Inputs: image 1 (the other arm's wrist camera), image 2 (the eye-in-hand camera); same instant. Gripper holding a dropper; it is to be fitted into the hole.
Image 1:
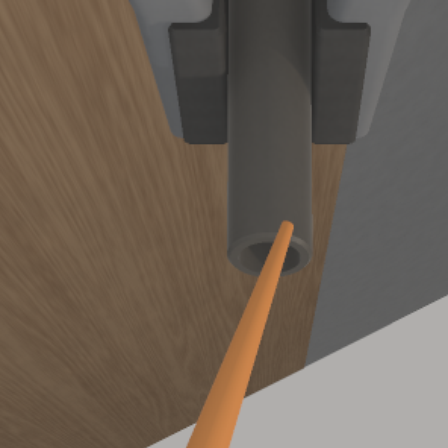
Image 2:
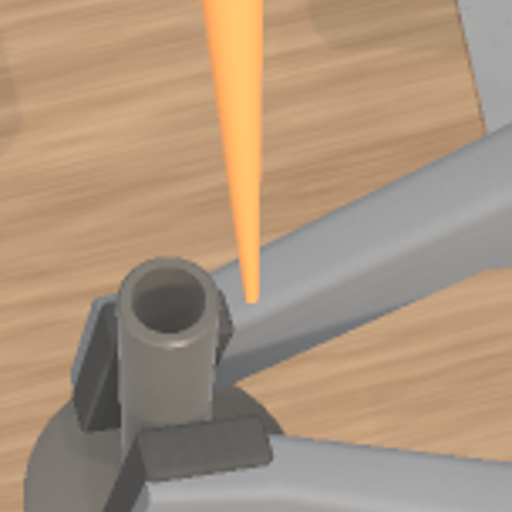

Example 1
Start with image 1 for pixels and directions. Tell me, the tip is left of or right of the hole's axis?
right

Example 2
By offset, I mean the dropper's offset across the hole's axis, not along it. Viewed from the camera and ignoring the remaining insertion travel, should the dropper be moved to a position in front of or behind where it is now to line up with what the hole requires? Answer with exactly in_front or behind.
behind

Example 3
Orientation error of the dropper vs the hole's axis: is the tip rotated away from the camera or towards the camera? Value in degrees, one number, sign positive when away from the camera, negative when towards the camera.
-1

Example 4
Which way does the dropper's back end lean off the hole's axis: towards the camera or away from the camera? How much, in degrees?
away, 1°

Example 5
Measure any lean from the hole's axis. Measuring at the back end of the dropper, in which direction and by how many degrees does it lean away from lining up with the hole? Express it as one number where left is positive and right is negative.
+19°

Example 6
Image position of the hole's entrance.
(269, 258)

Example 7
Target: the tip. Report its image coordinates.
(288, 224)

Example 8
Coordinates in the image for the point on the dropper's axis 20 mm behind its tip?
(228, 391)

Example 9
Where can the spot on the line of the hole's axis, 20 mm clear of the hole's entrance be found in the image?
(269, 417)

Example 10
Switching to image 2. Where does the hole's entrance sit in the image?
(168, 299)

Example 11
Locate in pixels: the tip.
(251, 298)

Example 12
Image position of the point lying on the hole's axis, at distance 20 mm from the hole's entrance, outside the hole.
(171, 191)

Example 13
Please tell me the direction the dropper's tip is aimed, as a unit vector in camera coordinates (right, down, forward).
[0.09, 0.68, 0.73]

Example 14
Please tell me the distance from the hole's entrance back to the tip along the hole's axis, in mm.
0.4 mm

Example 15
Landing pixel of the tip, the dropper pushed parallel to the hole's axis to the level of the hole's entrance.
(251, 299)

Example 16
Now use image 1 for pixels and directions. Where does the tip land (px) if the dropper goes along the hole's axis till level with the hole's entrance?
(288, 221)

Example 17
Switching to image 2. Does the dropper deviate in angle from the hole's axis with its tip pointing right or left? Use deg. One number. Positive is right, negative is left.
7
